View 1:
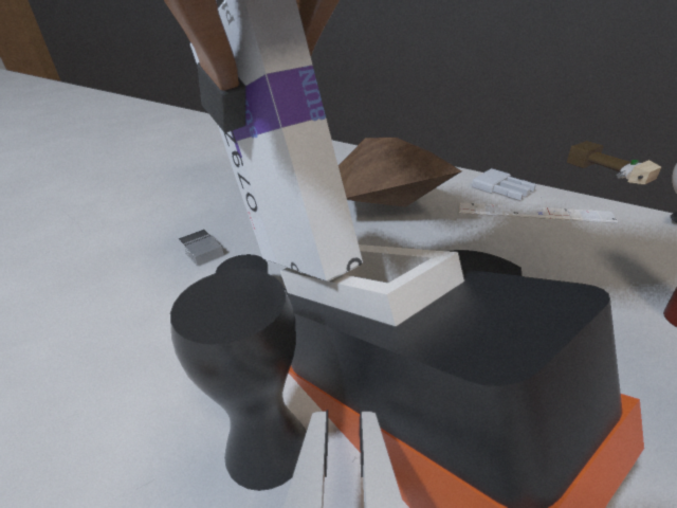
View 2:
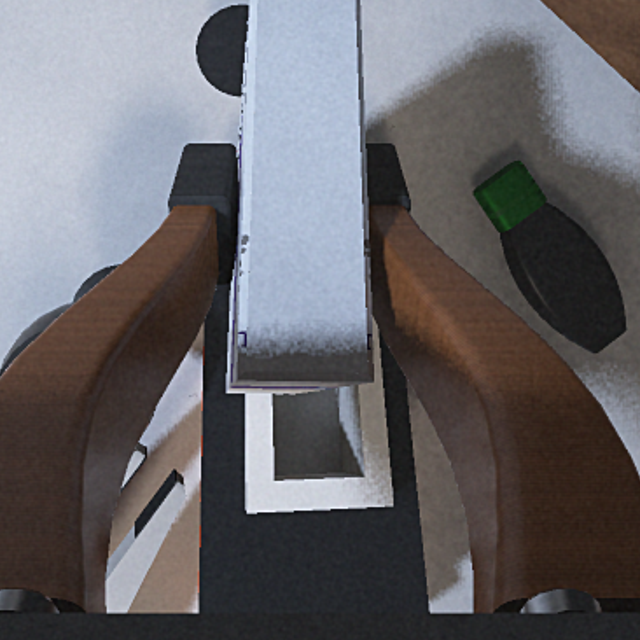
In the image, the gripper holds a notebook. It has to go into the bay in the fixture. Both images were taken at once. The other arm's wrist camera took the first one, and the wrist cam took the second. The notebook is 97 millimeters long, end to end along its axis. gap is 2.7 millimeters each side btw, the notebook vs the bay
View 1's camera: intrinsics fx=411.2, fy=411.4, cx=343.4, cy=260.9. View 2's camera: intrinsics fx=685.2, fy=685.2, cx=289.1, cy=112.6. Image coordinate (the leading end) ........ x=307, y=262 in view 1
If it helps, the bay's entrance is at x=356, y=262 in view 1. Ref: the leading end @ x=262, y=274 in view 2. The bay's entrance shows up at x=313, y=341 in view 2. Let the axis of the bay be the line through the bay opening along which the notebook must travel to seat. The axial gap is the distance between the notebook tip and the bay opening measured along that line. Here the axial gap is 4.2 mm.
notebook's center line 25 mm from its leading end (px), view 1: x=291, y=207
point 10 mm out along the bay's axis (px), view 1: x=350, y=240
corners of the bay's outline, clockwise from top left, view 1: x=297, y=266, x=335, y=248, x=432, y=257, x=388, y=283
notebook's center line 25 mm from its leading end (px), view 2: x=269, y=256
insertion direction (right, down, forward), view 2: [-0.09, 0.44, 0.89]
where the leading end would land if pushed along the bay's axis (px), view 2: x=261, y=278
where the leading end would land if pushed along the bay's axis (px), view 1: x=310, y=271
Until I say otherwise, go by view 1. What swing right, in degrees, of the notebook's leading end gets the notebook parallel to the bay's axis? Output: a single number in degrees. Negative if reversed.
+2
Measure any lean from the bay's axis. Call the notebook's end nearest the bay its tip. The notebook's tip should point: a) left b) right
b
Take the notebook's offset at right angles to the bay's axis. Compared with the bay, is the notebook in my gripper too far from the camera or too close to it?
It's too far from the camera.
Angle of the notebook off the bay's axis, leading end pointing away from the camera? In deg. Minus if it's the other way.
+3
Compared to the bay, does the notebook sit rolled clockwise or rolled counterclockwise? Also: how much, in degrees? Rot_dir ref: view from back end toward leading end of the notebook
2° clockwise
